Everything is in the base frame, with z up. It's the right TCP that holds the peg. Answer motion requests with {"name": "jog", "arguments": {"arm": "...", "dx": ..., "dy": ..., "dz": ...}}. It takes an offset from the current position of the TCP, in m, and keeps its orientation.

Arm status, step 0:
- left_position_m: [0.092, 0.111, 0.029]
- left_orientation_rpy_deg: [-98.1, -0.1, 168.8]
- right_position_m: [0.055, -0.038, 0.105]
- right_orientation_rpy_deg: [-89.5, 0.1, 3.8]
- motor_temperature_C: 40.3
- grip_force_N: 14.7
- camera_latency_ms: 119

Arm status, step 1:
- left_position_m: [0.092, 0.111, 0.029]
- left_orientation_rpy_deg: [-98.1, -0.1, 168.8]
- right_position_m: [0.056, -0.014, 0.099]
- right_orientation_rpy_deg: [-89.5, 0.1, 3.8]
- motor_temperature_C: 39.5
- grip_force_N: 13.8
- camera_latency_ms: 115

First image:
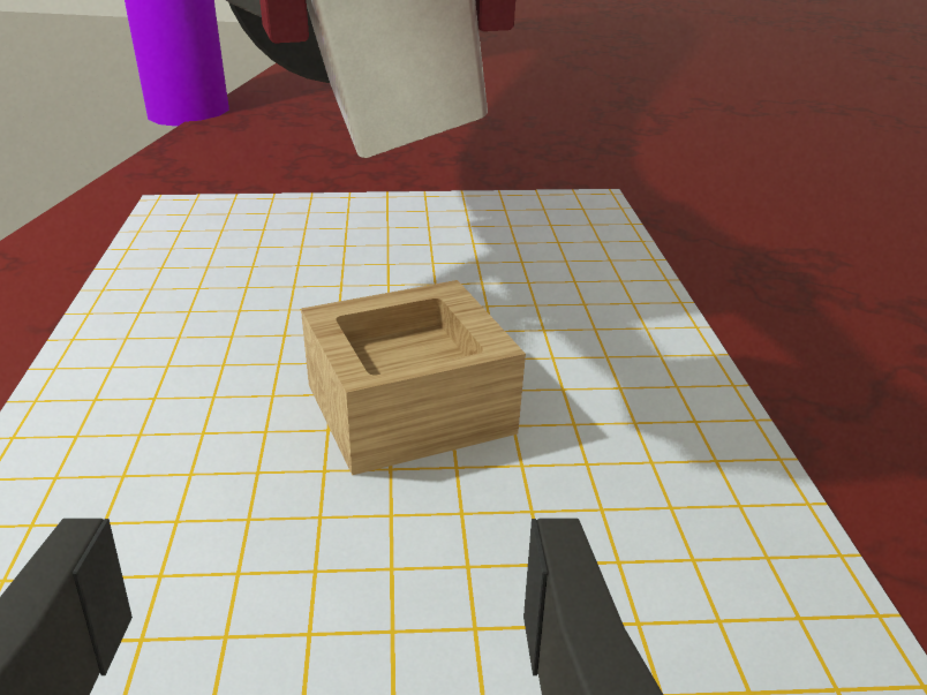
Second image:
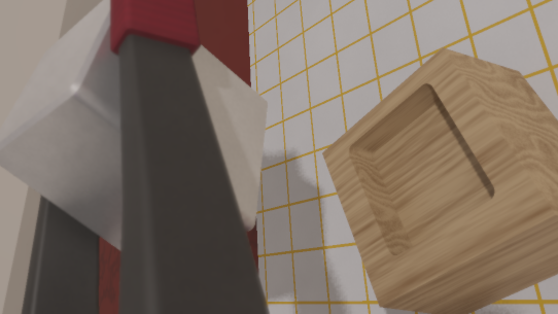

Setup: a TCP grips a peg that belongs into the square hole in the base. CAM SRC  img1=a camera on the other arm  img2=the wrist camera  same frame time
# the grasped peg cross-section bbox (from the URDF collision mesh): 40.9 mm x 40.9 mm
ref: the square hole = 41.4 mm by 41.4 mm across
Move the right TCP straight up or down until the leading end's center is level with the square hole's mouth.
{"name": "jog", "arguments": {"arm": "right", "dx": 0.000, "dy": 0.000, "dz": -0.074}}
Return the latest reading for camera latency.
115 ms
